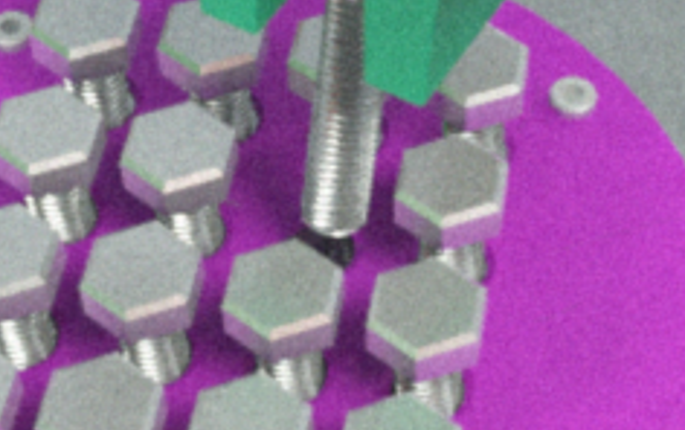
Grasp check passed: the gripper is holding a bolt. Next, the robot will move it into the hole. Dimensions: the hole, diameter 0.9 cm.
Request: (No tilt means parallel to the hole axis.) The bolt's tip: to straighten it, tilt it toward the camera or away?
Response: Away, by 8°.
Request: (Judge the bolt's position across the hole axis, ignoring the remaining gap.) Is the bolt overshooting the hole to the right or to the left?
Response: right
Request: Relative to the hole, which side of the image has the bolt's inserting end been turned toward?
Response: Left
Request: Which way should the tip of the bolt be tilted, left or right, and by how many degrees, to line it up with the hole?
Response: Right, 8 degrees
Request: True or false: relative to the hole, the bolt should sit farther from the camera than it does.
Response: True
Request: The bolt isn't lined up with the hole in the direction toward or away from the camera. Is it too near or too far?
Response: Too near
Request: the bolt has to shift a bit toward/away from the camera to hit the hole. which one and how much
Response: away, 2.1 mm
